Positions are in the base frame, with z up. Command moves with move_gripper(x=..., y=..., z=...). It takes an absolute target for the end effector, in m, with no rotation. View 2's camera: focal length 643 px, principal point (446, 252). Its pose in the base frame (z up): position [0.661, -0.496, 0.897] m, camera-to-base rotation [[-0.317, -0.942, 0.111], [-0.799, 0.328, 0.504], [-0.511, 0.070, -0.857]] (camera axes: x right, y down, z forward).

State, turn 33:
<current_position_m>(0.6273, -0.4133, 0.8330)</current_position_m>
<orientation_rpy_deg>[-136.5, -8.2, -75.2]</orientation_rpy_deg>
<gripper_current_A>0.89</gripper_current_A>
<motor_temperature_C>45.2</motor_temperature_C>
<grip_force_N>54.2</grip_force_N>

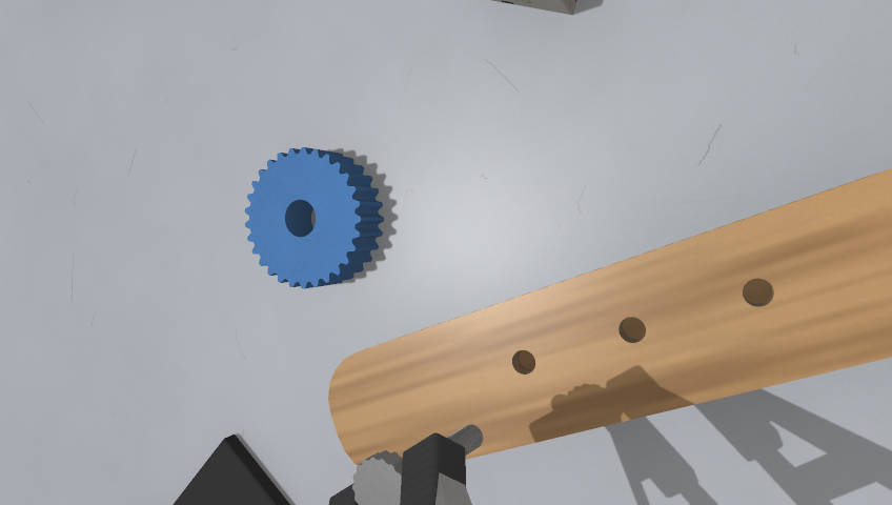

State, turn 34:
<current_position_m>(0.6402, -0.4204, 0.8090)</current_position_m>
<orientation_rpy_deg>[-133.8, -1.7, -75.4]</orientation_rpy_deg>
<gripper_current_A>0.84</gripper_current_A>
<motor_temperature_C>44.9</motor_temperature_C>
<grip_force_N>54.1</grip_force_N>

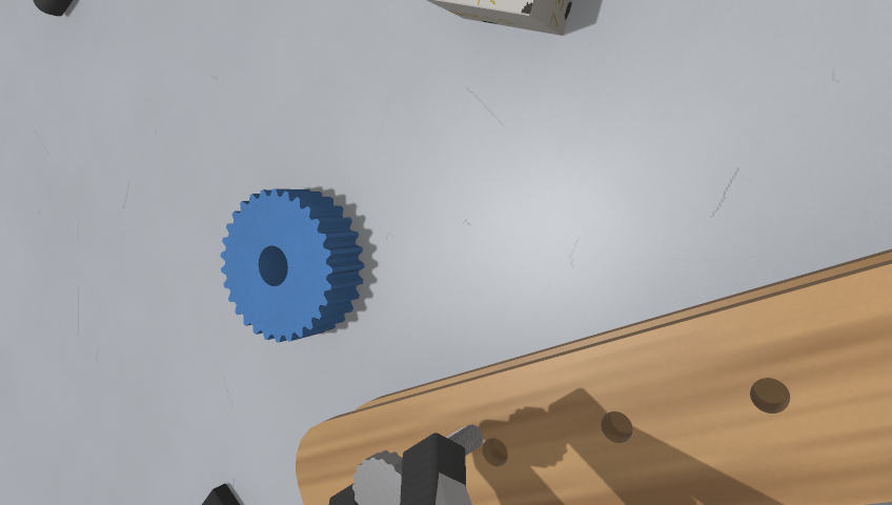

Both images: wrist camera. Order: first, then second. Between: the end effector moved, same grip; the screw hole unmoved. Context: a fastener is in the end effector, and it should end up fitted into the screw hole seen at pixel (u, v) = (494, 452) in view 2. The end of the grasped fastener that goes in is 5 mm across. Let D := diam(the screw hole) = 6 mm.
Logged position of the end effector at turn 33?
(0.6273, -0.4133, 0.8330)
